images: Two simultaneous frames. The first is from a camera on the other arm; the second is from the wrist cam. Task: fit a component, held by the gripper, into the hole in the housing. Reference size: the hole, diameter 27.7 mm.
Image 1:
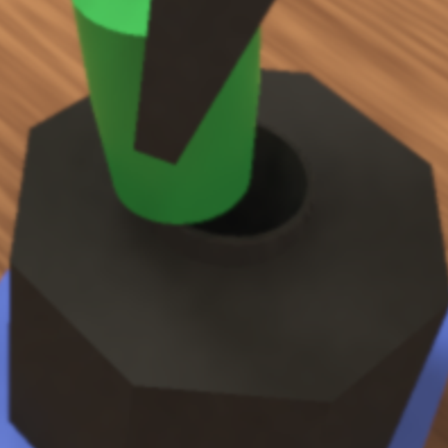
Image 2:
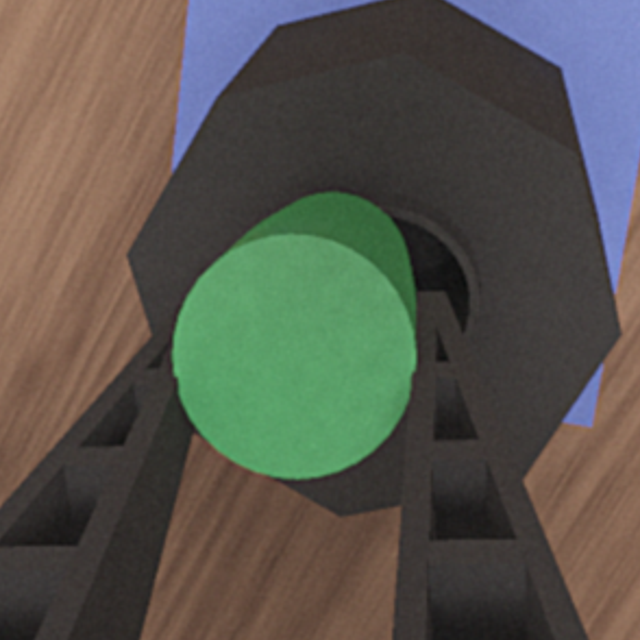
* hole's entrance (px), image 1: (228, 174)
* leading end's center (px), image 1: (181, 174)
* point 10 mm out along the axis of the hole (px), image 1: (235, 134)
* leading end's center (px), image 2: (332, 268)
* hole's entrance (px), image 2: (381, 300)
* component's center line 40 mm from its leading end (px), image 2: (294, 356)
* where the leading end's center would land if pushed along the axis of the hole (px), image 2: (336, 257)
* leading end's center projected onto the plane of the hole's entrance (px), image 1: (178, 191)
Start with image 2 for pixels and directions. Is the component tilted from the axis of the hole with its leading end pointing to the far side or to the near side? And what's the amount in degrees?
far side, 10.3 deg
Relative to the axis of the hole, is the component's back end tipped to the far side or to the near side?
near side
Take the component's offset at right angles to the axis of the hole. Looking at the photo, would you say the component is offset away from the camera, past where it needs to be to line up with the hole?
No
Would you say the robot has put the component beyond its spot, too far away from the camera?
No
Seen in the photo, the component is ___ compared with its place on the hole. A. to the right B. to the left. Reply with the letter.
B
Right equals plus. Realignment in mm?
8.4 mm
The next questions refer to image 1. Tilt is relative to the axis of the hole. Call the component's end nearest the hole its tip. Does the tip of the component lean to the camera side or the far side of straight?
It leans to the camera side, by 3.2°.
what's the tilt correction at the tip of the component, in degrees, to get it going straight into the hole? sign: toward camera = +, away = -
-3.2°
